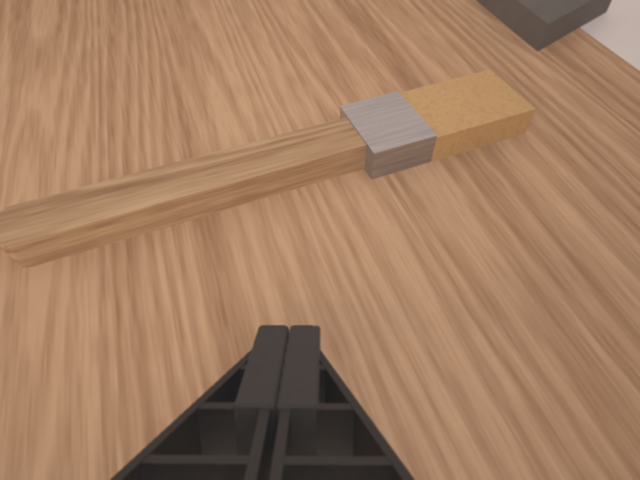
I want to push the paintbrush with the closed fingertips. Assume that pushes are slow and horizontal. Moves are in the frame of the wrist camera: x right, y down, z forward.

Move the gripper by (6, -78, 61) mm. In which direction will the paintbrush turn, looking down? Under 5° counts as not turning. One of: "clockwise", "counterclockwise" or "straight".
clockwise

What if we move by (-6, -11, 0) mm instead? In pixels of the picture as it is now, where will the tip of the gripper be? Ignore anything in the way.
(268, 308)

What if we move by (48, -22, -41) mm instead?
(538, 278)

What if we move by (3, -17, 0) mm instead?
(300, 284)
